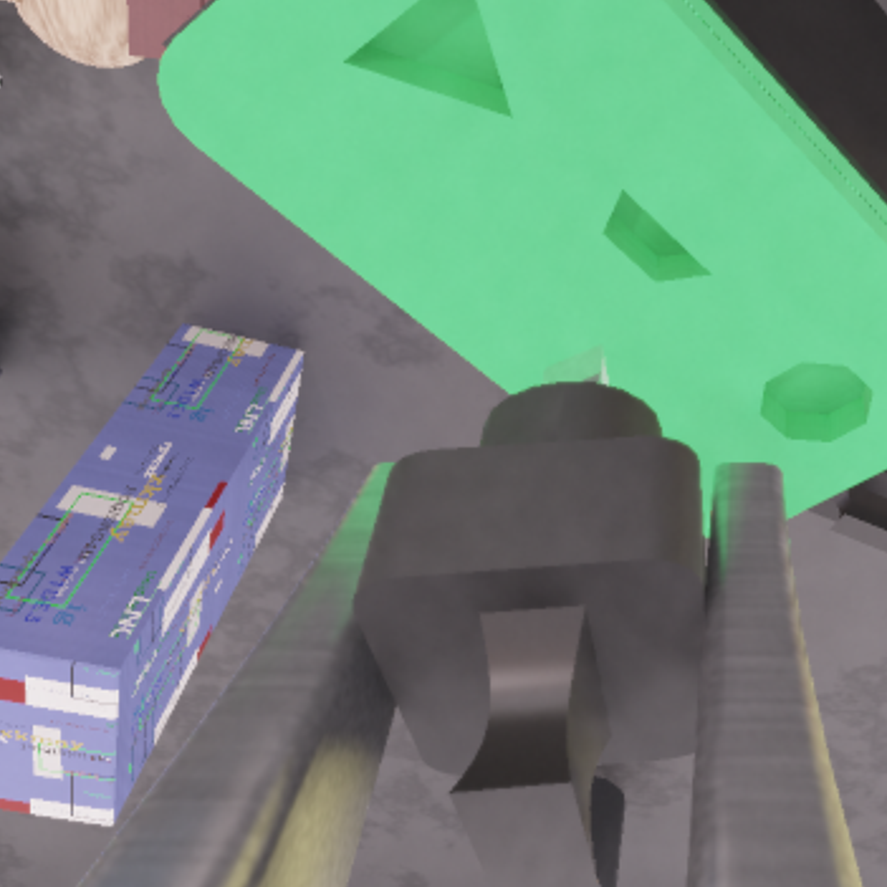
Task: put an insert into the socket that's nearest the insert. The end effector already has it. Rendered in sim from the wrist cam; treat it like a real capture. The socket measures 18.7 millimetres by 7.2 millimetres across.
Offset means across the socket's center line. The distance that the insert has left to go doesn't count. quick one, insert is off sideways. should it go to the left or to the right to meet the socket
to the right
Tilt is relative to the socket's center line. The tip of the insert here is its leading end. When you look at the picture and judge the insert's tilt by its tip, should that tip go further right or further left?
The tip should go further right.
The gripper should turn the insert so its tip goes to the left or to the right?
So the tip goes to the right.
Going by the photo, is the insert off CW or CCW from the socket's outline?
It's off 38° CW.
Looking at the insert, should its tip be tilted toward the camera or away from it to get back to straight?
away
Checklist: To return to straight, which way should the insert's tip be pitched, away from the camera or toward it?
The tip should be pitched 5° away from the camera.
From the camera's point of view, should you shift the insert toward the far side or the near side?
The far side
